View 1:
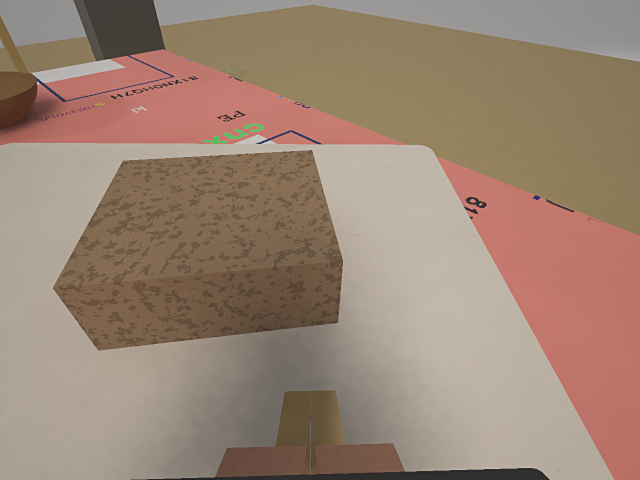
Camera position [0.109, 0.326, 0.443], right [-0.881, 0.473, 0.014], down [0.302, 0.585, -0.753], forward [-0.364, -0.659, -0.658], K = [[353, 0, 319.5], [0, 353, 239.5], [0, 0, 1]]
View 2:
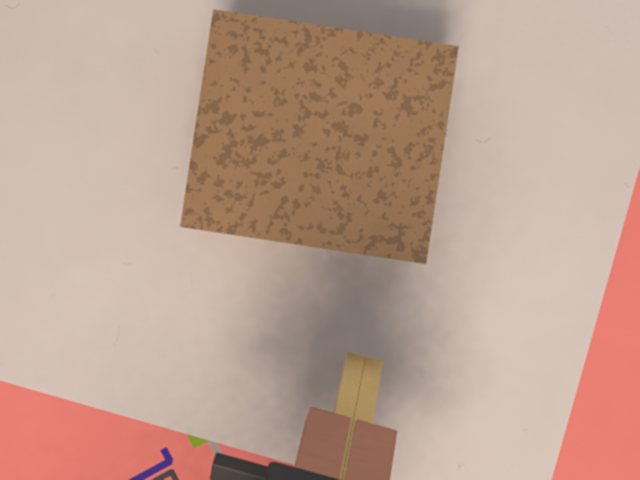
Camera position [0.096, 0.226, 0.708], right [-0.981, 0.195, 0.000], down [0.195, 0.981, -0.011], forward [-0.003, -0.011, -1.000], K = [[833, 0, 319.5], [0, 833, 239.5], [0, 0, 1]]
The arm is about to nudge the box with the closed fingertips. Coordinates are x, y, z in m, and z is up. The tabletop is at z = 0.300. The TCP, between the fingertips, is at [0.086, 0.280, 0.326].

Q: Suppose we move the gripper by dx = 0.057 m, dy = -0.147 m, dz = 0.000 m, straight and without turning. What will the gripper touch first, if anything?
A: The box

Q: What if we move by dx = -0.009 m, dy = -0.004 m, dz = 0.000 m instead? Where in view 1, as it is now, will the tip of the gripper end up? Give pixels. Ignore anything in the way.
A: [327, 382]

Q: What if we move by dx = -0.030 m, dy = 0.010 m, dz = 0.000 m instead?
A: [402, 391]
